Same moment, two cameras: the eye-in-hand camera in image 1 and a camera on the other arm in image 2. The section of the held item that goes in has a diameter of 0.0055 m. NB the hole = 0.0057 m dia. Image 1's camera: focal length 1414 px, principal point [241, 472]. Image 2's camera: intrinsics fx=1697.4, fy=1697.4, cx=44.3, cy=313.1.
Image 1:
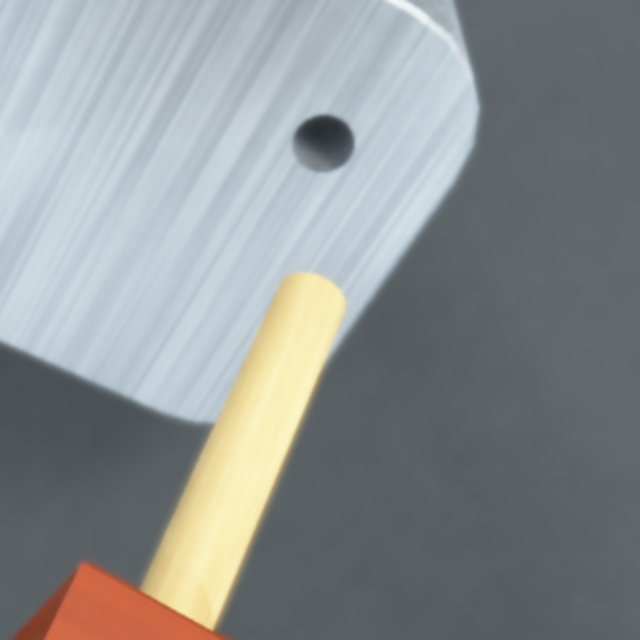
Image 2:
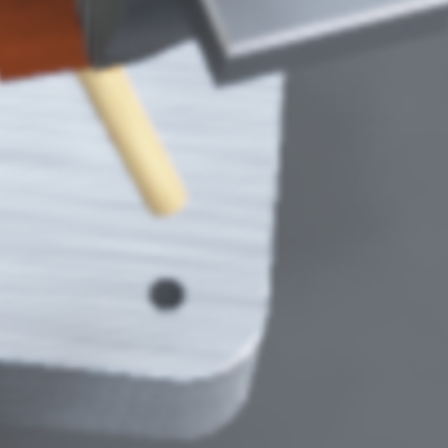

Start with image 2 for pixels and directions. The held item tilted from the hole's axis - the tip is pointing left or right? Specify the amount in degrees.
23° right
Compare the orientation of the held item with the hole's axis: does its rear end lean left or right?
left
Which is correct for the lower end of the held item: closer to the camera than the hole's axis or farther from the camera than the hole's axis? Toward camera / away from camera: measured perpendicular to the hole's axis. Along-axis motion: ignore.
farther
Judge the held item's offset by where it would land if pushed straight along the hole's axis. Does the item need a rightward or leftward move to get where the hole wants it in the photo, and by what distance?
Rightward, 1.4 mm
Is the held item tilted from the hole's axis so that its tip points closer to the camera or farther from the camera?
closer
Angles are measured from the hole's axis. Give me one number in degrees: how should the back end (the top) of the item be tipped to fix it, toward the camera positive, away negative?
+9°
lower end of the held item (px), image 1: [312, 296]
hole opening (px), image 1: [323, 144]
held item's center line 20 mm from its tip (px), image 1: [224, 498]
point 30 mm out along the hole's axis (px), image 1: [334, 324]
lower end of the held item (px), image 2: [166, 202]
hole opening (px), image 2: [166, 294]
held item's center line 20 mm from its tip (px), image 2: [114, 101]
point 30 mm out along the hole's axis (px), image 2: [179, 190]
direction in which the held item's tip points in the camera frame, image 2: [0.37, 0.57, 0.73]
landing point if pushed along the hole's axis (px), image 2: [157, 287]
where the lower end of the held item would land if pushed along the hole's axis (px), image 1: [306, 151]
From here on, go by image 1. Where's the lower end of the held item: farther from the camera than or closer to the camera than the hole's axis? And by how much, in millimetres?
0.6 mm farther
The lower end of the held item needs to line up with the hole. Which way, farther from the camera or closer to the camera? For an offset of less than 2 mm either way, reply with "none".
none
